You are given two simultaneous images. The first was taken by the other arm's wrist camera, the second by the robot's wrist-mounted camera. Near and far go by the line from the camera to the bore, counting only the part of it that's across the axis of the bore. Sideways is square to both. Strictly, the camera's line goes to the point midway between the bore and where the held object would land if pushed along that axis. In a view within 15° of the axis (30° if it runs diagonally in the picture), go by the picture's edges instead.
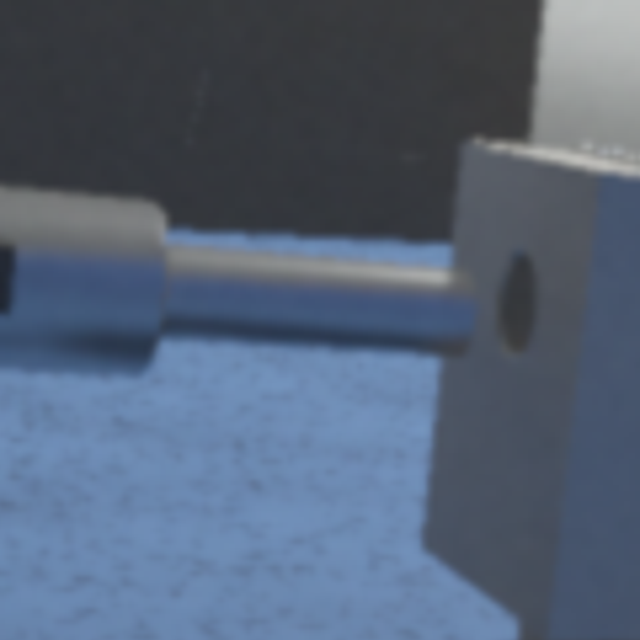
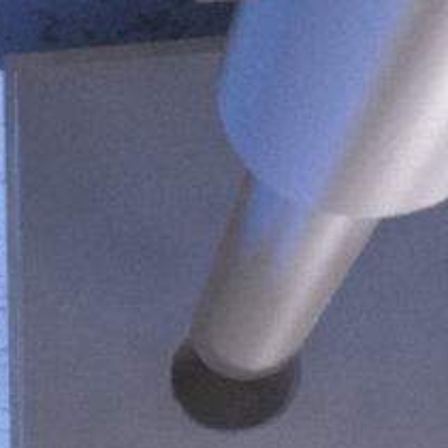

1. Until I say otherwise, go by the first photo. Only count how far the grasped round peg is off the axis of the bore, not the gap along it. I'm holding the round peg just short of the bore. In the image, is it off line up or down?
down
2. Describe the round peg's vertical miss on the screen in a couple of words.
Too far down
